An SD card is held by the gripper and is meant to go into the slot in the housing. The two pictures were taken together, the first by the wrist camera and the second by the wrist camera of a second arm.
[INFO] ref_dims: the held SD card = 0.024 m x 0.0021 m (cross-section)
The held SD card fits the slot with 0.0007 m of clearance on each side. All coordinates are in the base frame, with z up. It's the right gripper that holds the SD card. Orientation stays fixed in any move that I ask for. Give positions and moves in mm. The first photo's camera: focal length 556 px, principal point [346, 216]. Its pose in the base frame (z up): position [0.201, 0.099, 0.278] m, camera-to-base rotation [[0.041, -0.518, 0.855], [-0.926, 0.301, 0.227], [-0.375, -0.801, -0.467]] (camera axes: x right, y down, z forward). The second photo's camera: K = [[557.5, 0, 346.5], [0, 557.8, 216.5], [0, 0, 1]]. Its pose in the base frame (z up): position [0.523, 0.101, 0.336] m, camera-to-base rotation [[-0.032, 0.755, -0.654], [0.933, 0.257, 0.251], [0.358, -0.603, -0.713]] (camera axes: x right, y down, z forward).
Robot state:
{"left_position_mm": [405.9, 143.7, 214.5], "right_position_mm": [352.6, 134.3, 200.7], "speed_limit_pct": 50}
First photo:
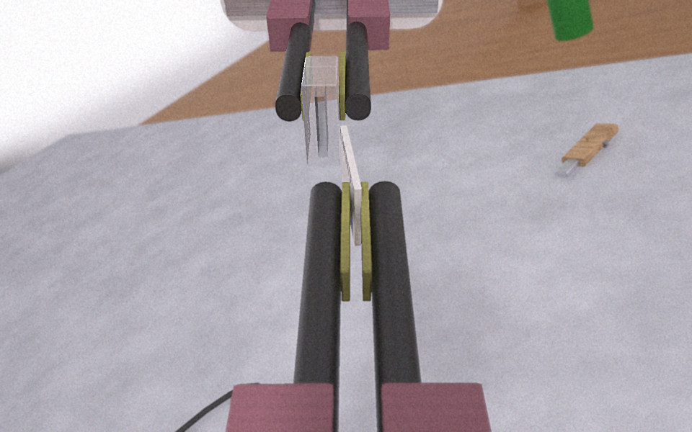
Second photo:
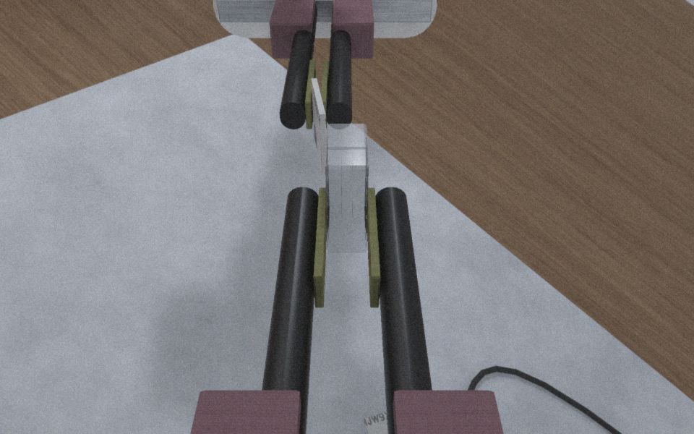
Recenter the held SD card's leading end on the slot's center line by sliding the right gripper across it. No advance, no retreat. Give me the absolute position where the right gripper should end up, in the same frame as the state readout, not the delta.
[352.2, 141.7, 204.6]
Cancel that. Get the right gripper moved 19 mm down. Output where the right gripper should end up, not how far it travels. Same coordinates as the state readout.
[352.6, 134.3, 181.7]
